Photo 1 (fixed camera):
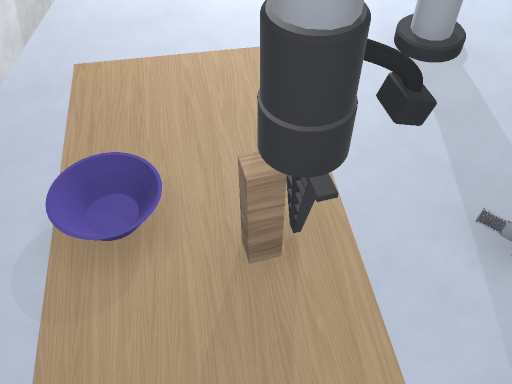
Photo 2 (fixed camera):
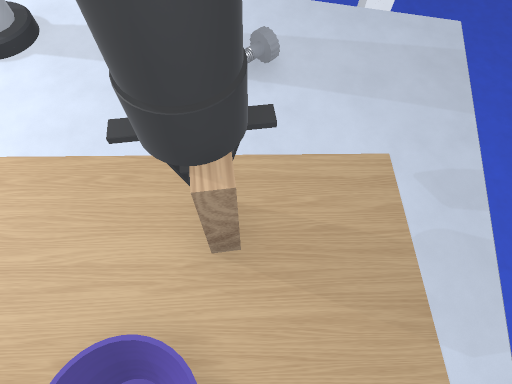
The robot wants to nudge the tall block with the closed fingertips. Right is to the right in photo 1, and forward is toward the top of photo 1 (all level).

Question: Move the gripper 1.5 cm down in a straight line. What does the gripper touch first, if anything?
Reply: The tall block
